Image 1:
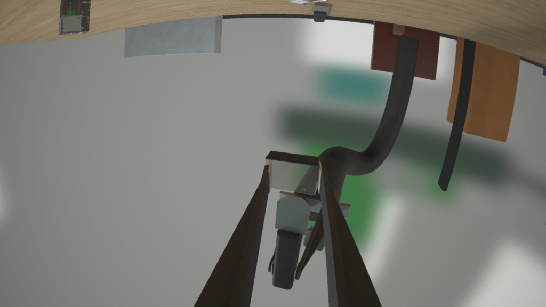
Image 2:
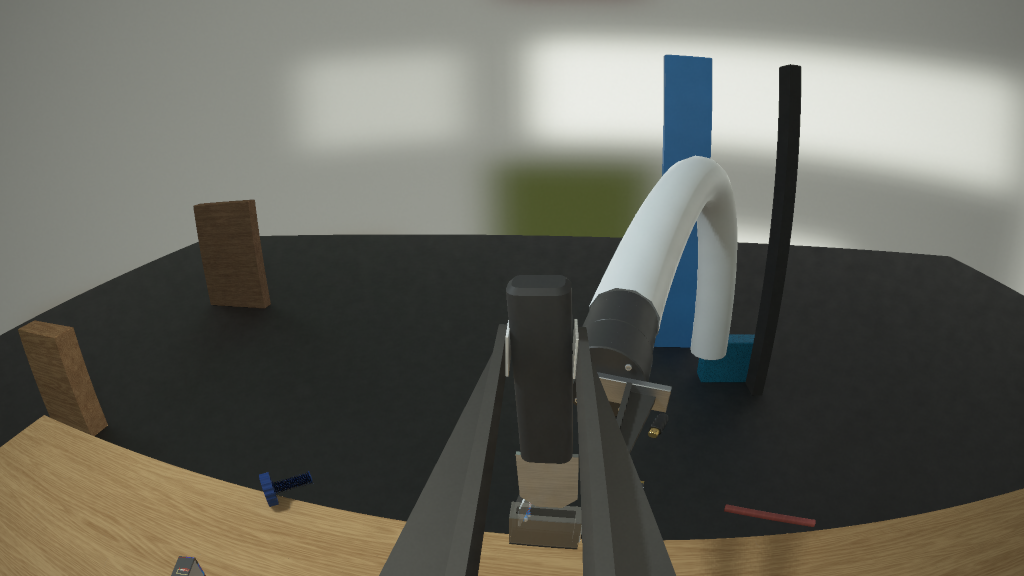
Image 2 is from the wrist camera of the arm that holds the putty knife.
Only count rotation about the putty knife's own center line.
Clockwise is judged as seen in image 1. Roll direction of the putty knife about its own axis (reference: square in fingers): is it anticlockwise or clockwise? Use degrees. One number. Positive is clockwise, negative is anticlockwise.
-5
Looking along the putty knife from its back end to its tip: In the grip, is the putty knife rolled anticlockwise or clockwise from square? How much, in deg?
Clockwise, 5°
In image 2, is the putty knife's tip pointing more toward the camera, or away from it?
Away
